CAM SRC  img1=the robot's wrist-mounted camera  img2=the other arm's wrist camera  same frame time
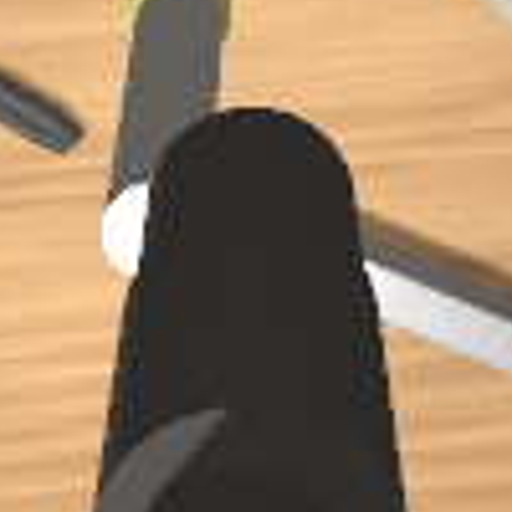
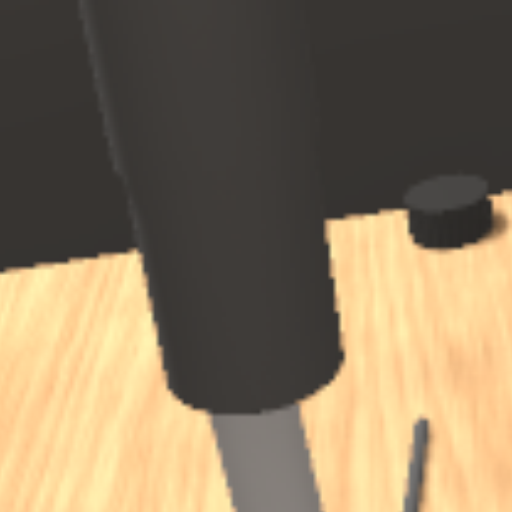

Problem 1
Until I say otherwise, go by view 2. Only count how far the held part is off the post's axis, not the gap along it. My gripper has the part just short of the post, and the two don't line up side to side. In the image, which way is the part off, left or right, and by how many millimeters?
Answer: Right, 1.2 mm
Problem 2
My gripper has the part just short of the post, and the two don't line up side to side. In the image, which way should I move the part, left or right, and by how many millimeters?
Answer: Left, 1.2 mm
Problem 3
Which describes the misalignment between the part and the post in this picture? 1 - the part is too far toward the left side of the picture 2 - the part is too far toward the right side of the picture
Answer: 2
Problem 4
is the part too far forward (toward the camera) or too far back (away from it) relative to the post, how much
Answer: too far forward, 8.9 mm
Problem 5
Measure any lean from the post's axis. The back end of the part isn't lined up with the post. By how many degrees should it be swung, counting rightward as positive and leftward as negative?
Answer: -3°
